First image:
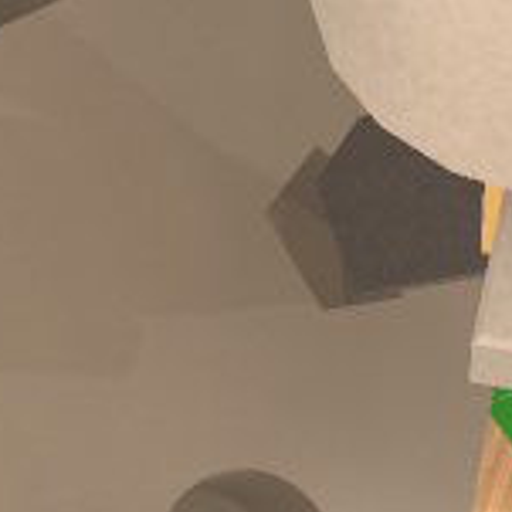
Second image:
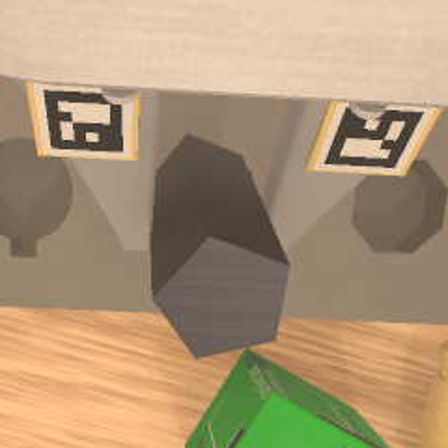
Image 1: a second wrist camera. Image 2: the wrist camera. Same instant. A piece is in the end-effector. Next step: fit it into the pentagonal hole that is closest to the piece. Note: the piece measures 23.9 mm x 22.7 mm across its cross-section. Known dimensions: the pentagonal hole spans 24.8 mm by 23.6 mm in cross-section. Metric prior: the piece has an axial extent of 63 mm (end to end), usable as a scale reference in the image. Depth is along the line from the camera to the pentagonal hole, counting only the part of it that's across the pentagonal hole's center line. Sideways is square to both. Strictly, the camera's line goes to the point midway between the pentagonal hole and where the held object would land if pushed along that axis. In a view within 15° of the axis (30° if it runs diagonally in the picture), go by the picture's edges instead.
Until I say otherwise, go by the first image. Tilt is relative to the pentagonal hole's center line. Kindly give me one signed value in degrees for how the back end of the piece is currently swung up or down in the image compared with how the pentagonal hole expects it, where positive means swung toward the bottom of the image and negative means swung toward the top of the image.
+14°
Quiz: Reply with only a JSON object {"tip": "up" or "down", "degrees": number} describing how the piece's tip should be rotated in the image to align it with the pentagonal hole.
{"tip": "down", "degrees": 14}
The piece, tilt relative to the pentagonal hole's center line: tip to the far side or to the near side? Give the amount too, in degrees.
near side, 12°
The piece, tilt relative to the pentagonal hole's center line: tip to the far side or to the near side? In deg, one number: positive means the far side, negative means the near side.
-12
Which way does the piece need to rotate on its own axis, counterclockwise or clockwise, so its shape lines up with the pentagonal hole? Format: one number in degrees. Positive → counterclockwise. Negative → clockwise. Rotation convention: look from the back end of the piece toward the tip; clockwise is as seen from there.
1
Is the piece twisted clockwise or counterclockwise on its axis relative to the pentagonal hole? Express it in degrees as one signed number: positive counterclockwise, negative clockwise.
-1
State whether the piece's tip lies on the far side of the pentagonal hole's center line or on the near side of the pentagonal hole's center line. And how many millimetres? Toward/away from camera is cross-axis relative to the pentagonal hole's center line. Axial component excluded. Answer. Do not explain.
near side, 6.5 mm
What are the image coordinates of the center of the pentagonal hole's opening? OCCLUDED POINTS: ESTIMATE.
[342, 233]
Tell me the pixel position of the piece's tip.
[374, 214]
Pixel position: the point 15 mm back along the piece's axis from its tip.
[473, 192]
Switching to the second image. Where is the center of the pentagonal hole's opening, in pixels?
[211, 198]
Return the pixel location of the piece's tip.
[198, 182]
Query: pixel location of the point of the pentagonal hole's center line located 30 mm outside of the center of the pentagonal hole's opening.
[223, 201]
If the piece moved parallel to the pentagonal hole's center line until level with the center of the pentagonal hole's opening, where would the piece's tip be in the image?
[194, 182]
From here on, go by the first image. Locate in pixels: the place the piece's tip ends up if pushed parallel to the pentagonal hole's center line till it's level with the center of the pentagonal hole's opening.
[311, 248]
